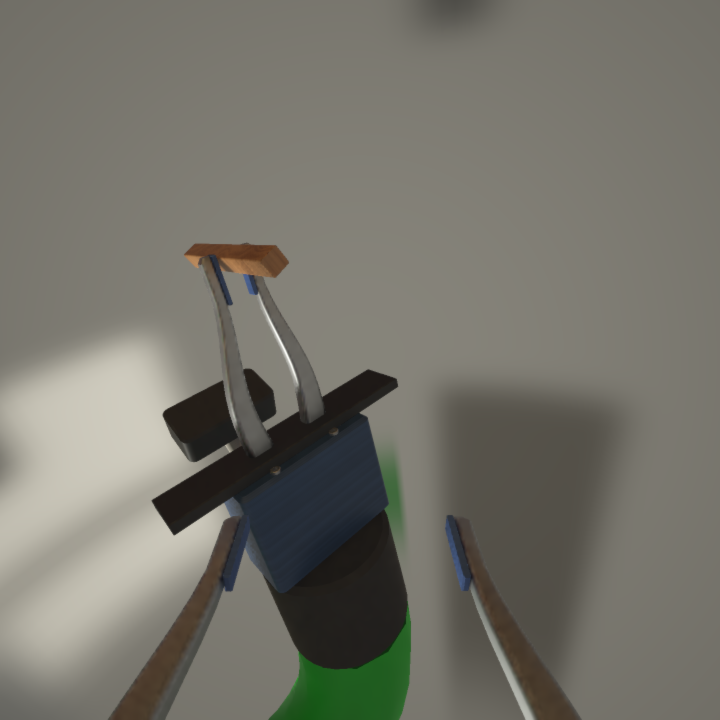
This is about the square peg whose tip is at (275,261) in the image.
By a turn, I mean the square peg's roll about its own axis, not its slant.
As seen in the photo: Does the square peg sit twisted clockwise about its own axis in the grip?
No
